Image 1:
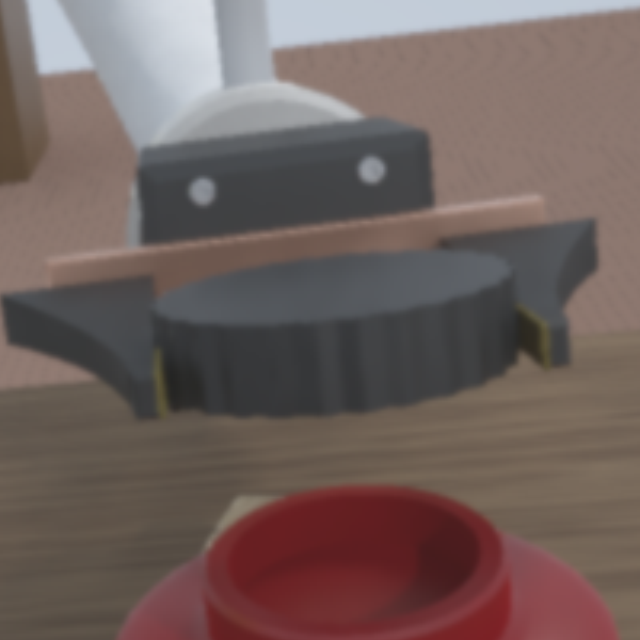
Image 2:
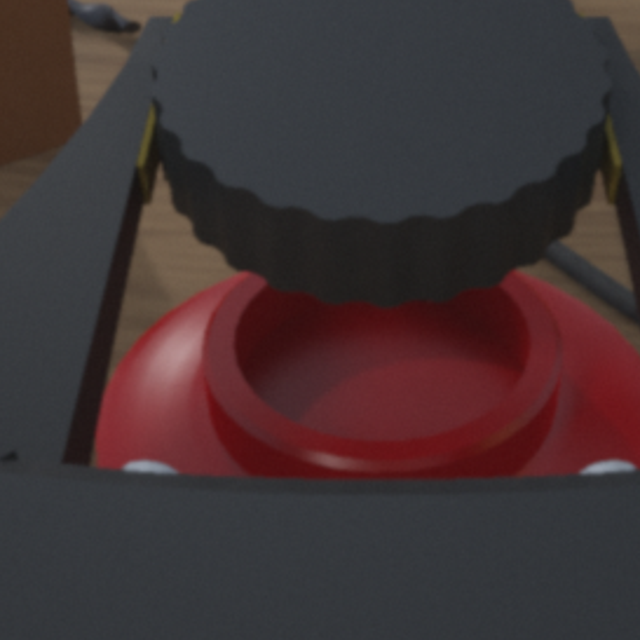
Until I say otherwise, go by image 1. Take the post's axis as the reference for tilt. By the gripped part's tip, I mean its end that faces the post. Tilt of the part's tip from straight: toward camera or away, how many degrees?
Toward, 9°
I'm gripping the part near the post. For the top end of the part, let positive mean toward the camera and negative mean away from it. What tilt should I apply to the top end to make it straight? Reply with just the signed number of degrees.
9
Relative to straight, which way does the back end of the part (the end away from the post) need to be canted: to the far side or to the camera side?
Camera side
